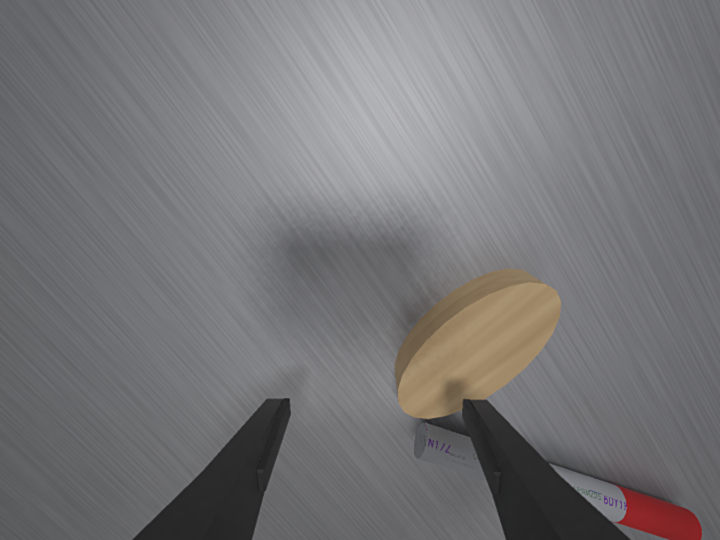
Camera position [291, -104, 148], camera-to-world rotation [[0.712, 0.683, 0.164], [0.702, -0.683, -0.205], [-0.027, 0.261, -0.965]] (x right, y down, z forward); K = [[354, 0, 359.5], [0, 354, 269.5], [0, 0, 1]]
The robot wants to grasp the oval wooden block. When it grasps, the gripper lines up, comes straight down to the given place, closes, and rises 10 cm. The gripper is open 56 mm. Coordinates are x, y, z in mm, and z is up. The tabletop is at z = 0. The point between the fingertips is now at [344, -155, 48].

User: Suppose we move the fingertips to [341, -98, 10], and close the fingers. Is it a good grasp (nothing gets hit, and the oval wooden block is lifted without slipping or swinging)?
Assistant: No.
